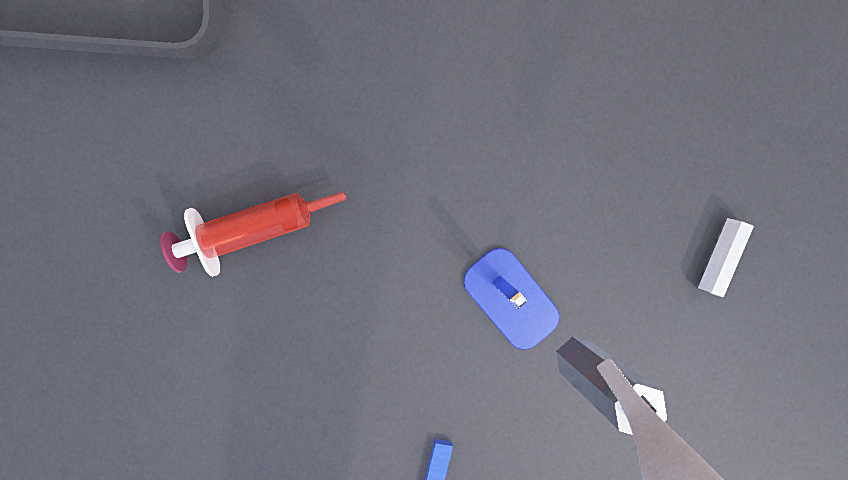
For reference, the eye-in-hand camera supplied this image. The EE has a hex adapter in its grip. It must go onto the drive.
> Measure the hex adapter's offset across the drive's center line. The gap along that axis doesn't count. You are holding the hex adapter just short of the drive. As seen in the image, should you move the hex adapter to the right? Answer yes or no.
No
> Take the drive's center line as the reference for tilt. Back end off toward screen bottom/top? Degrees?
Toward screen top, 3°
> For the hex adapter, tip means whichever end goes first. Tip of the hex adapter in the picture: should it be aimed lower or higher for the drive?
higher
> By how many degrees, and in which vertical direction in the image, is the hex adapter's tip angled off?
3° down
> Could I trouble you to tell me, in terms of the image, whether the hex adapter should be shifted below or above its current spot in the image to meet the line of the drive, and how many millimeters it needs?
Above, 2.5 mm
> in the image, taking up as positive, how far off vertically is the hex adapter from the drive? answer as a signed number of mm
-2.5 mm
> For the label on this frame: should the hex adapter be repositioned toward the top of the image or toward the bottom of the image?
Top
